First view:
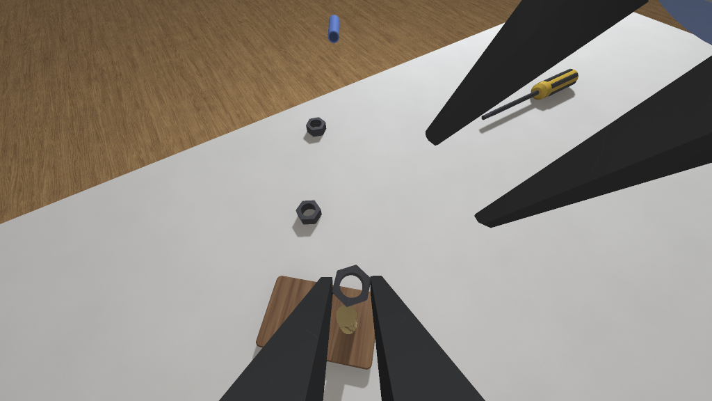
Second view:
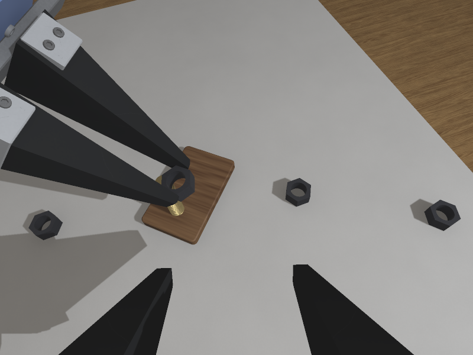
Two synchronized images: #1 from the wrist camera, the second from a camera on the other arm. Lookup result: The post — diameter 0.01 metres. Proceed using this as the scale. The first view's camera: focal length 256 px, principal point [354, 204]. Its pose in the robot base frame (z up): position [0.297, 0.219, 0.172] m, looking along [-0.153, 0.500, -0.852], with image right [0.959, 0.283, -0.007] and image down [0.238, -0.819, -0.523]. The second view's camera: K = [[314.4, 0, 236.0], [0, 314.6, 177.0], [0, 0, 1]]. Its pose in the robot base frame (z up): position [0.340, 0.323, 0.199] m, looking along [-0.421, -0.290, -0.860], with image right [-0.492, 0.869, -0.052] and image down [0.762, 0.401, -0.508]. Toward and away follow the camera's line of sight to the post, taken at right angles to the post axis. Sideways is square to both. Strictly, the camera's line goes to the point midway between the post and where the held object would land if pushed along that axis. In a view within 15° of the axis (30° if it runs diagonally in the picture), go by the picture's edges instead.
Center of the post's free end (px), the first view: [346, 315]
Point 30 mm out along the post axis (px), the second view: [147, 151]
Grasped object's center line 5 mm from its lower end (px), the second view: [177, 182]
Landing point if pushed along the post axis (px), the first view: [351, 288]
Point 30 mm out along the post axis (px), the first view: [343, 302]

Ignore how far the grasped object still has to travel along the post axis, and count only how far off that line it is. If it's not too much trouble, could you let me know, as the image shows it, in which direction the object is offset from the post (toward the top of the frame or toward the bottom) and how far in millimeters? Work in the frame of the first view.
Toward the top of the frame, 12.1 mm

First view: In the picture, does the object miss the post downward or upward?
It misses upward in the picture.
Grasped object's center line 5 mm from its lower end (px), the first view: [351, 285]
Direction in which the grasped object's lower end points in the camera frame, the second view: [0.19, 0.47, 0.86]
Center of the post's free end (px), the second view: [162, 181]
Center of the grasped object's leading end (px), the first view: [351, 286]

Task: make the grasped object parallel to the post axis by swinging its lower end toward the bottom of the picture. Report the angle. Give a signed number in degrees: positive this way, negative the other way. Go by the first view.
7

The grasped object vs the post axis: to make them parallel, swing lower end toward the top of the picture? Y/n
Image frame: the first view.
No
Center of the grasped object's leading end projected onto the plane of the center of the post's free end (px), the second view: [181, 188]
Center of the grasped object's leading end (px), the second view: [181, 187]

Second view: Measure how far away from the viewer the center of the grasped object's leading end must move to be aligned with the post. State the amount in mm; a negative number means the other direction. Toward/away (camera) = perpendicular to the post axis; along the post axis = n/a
9.5

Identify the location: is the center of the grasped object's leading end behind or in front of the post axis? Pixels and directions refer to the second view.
In front
